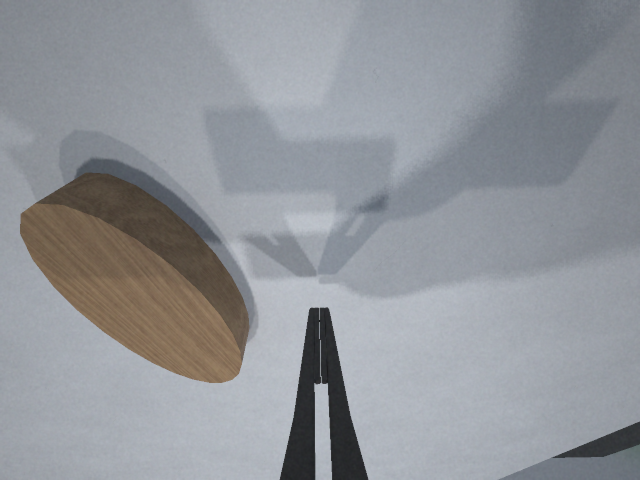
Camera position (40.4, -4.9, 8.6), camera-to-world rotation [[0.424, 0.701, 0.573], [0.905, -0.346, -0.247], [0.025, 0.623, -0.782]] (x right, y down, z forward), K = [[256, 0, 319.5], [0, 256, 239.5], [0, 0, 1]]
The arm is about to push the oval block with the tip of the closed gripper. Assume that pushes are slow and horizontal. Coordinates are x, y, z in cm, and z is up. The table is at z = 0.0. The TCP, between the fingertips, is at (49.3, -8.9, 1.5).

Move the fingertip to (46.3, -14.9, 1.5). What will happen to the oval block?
It slides along with almost no turn.

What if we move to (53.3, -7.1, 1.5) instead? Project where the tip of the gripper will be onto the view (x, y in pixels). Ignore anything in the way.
(382, 340)
